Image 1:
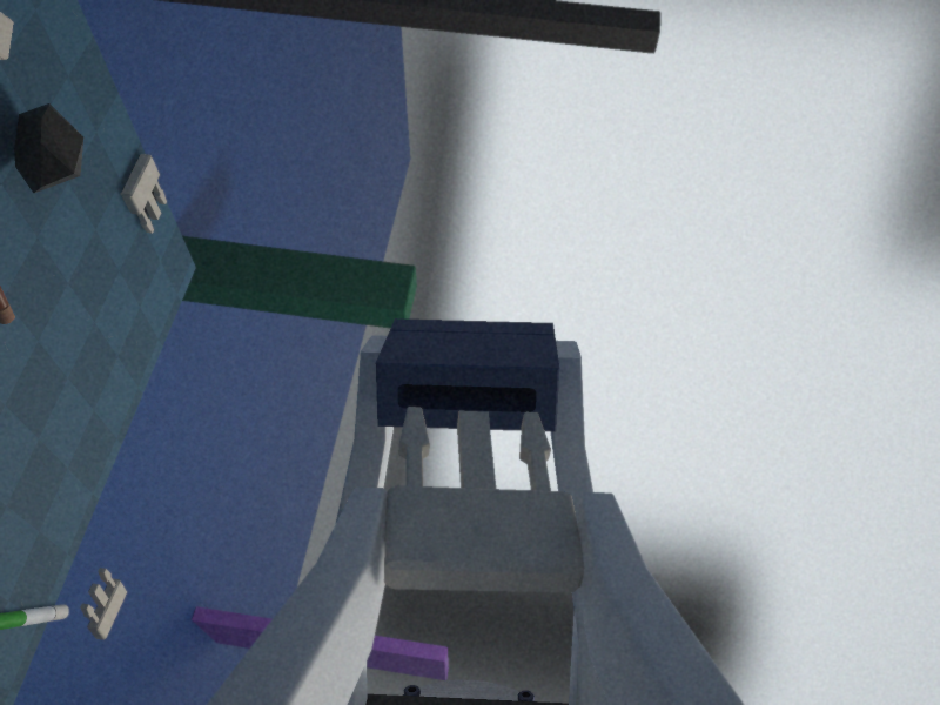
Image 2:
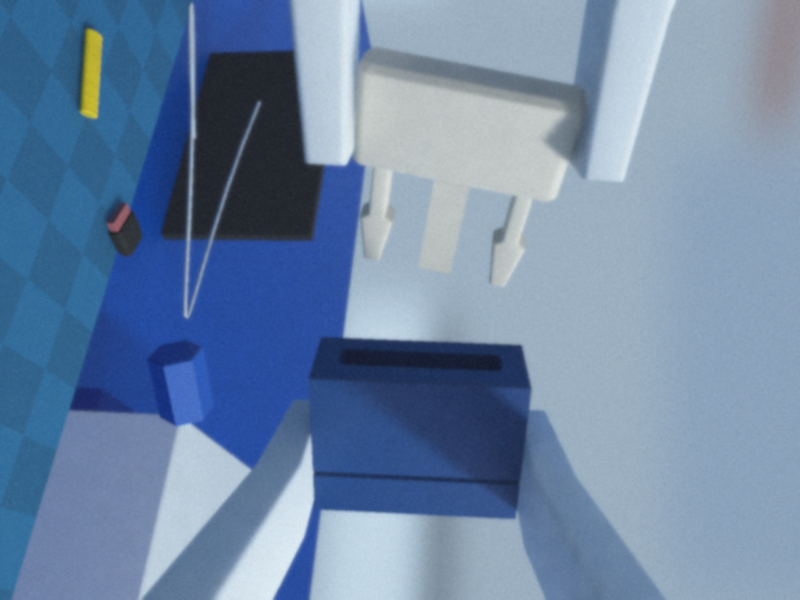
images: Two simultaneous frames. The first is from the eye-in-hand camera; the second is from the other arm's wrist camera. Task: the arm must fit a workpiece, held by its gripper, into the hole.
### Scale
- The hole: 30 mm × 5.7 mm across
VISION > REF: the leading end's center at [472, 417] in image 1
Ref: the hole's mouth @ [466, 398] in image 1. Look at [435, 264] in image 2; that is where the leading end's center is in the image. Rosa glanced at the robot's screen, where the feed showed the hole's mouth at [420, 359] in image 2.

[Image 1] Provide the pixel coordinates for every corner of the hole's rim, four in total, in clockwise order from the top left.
[397, 384], [536, 388], [535, 412], [398, 408]
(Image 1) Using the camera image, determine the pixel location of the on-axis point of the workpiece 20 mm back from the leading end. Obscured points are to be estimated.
[479, 497]
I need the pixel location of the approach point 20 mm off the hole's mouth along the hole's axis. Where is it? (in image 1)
[461, 439]
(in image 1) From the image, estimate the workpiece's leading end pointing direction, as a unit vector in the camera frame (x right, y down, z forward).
[-0.06, -0.65, 0.76]
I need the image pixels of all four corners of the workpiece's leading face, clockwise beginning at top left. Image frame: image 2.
[368, 242], [506, 271], [504, 287], [363, 257]
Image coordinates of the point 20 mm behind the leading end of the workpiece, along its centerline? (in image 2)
[454, 173]
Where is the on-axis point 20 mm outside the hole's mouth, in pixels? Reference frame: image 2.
[424, 260]
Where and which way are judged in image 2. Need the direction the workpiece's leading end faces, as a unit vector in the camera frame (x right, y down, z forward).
[-0.11, 0.68, 0.72]
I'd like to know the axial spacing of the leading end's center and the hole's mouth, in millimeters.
17.7
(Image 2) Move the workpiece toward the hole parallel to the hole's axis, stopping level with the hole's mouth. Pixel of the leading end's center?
[431, 349]
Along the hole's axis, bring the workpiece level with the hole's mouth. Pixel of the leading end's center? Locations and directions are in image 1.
[476, 382]
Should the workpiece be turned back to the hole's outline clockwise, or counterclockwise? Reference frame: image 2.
counterclockwise
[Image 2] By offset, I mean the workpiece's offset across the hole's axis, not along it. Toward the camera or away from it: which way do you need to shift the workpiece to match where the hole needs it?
Toward
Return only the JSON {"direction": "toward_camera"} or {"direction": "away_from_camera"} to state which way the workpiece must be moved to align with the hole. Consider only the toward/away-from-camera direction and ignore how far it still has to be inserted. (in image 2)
{"direction": "toward_camera"}
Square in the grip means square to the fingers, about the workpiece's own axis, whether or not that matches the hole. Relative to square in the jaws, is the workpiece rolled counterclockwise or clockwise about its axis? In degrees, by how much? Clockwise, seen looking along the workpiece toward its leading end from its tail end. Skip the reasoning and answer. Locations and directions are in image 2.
7° clockwise
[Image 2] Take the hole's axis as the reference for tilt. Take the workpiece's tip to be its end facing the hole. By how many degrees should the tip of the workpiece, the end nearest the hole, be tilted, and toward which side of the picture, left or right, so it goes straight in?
6° to the right
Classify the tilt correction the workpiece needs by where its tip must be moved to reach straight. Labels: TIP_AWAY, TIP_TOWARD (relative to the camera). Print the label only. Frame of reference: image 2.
TIP_TOWARD
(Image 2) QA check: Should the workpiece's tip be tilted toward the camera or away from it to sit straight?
The tip should be tilted 20° toward the camera.
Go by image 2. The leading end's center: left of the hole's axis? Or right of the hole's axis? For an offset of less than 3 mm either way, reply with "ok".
ok
